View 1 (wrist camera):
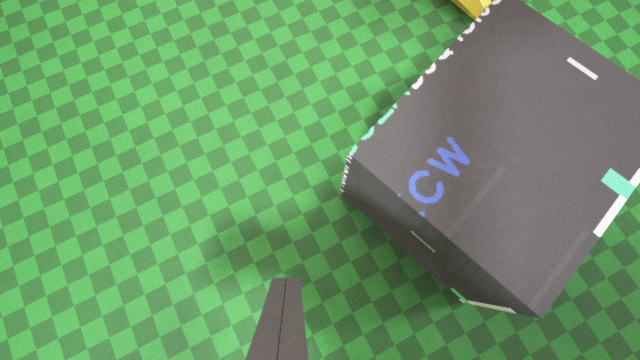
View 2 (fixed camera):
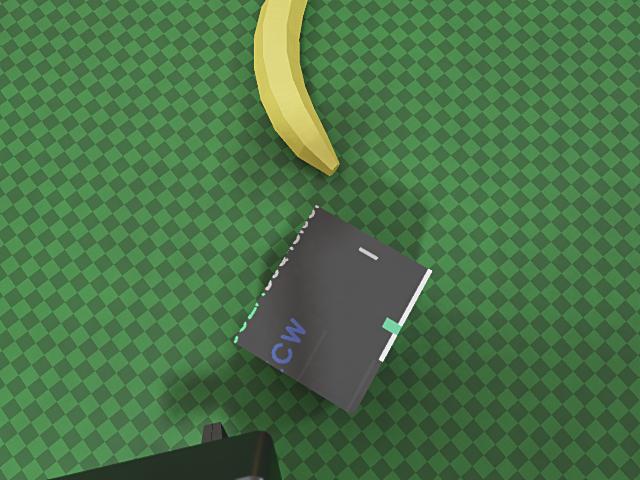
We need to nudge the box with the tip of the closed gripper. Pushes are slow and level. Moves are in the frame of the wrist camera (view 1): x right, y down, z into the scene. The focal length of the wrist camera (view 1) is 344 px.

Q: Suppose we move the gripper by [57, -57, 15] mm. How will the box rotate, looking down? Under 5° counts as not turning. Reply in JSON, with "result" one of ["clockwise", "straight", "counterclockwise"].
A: {"result": "clockwise"}
